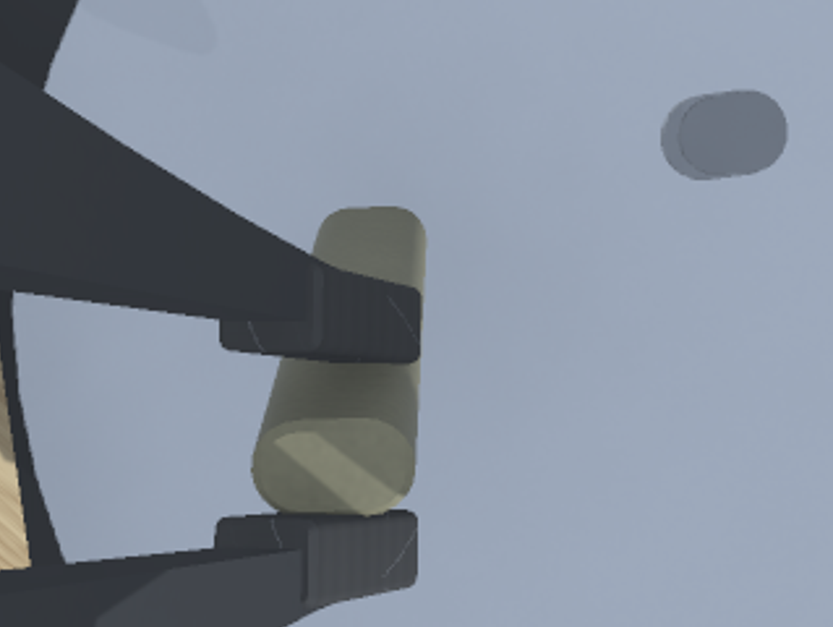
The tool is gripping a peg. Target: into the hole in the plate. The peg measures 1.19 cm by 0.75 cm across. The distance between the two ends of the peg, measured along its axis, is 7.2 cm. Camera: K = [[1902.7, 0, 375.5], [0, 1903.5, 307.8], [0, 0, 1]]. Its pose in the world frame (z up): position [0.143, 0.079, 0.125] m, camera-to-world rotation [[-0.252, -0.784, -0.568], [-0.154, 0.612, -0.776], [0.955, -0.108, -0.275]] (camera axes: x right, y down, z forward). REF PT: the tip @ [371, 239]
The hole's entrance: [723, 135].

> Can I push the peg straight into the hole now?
Not yet. Swing the peg's tail end 13.0 deg to the left and 9.5 deg toward the top of the picture, pivoting on its tip. Roll it 6.4 deg anticlockwise, as seen from its tail end. Move the peg 36.5 mm to the right and 11.3 mm toward the top of the picture. Then slide it straight in.
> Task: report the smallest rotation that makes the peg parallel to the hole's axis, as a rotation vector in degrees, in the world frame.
[-10, 6, -11]
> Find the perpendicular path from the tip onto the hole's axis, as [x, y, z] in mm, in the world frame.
[5.3, -3.3, 37.7]
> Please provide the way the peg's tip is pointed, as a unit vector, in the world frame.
[-0.35, -0.92, -0.20]
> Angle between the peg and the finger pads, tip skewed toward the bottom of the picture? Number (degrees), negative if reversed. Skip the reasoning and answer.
-19.3
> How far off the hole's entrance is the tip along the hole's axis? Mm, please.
Unclear when looking along the axis: about 0 to 14 mm. A side view would help.
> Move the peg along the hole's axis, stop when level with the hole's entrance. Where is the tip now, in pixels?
[394, 234]
